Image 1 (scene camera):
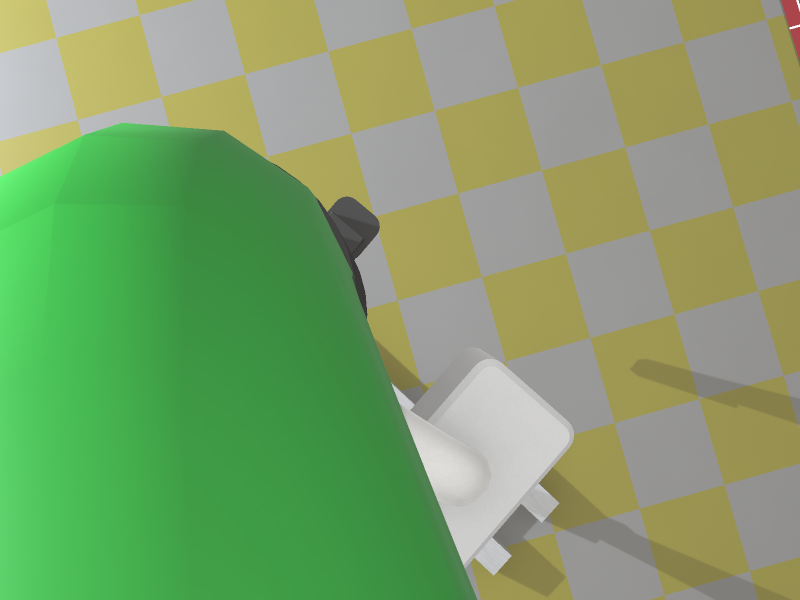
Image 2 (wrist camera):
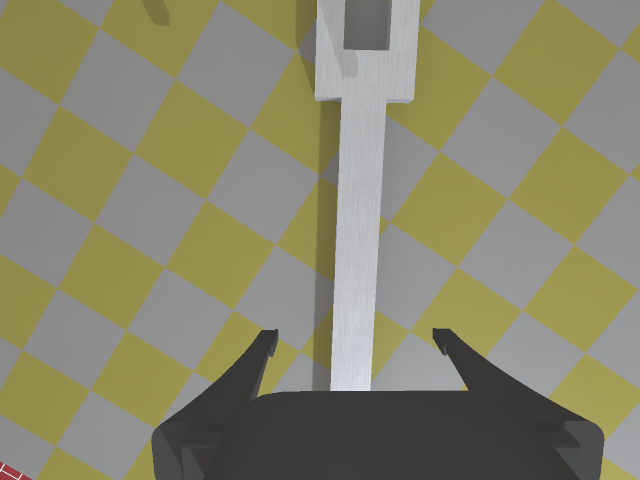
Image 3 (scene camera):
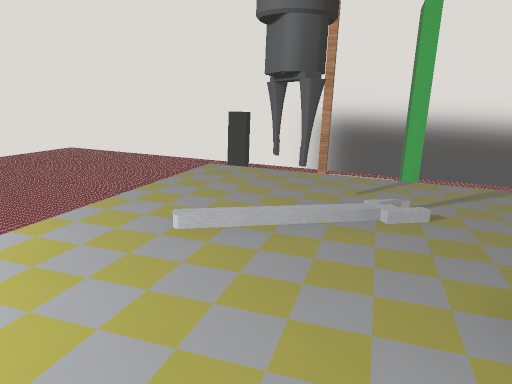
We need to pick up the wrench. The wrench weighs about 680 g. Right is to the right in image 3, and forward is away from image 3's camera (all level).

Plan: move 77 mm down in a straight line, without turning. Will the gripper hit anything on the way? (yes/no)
yes
